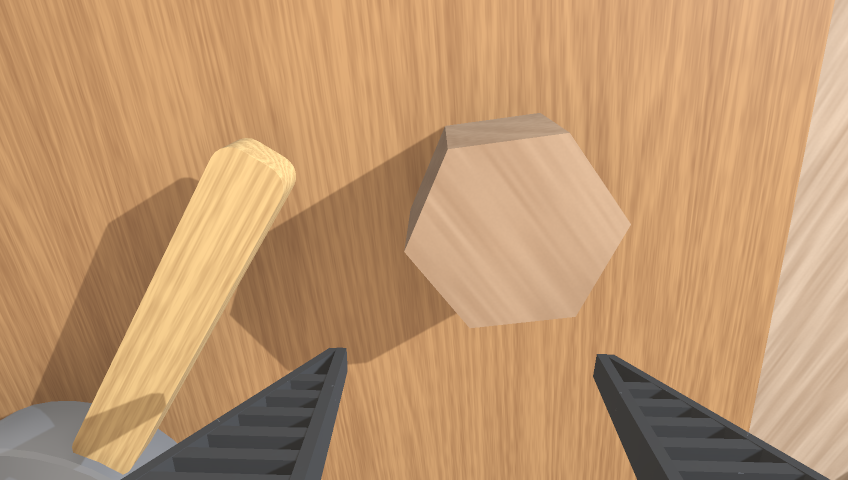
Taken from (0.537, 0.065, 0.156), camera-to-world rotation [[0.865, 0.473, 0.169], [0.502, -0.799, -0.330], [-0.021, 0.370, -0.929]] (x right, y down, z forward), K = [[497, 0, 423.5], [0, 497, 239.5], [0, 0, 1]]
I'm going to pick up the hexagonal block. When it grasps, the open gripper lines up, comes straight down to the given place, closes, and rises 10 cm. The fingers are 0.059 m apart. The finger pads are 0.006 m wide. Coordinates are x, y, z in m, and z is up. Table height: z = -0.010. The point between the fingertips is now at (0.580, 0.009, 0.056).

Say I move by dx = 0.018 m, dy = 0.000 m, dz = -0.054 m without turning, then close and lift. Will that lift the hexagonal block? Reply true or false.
false

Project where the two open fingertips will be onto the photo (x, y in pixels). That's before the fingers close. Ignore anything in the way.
(418, 290) and (589, 293)
